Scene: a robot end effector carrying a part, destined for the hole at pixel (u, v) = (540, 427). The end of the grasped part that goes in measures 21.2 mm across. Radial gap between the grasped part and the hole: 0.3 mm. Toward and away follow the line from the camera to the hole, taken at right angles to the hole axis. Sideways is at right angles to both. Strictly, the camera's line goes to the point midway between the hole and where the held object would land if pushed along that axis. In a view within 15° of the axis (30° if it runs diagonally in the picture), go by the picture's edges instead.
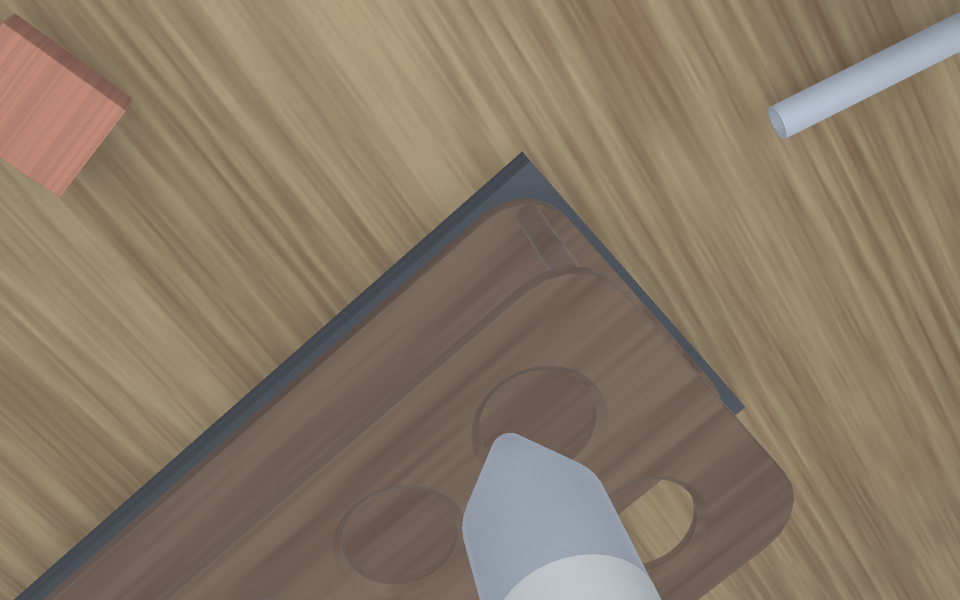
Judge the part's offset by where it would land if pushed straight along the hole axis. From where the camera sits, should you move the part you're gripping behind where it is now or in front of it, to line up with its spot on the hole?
Behind

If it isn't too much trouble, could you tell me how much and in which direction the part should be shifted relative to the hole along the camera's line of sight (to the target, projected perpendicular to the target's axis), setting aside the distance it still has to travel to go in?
11.5 mm away from the camera

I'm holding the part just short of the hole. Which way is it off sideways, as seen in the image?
Left.

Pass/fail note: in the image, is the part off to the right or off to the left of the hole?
Off to the left

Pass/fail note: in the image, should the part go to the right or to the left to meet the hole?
To the right
